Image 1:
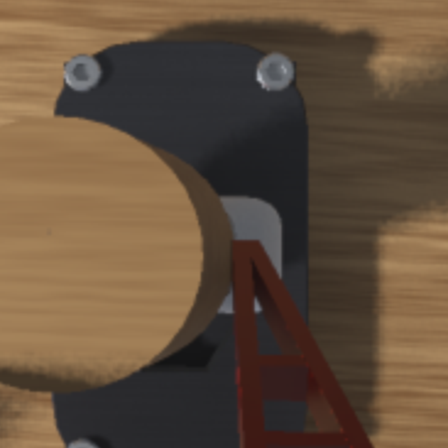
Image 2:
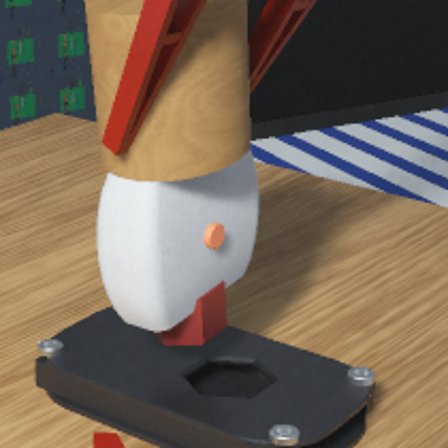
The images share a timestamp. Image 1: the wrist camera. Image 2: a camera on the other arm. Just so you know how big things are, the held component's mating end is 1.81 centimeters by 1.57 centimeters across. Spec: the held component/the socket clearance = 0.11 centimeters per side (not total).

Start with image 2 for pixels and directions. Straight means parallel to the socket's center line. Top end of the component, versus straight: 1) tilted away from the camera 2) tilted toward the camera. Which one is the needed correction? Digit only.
1
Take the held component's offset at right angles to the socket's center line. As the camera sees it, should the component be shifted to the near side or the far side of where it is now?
the near side
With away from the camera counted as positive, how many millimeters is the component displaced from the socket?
4 mm
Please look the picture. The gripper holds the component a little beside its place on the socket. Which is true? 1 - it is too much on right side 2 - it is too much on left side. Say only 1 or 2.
2
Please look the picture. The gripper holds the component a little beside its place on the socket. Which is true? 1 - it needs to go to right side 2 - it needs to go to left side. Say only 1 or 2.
1
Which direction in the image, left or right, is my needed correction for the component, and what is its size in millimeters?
Right, 10 mm
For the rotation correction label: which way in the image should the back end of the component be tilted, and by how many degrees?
Right, 5°
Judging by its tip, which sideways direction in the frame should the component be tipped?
Left
